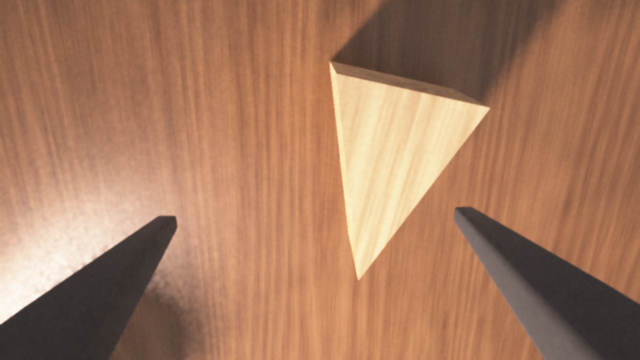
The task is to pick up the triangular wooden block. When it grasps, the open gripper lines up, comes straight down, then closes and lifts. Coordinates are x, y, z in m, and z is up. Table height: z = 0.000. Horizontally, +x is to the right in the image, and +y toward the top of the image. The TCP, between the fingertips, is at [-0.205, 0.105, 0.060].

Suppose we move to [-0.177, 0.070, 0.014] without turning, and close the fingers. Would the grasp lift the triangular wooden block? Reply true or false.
true
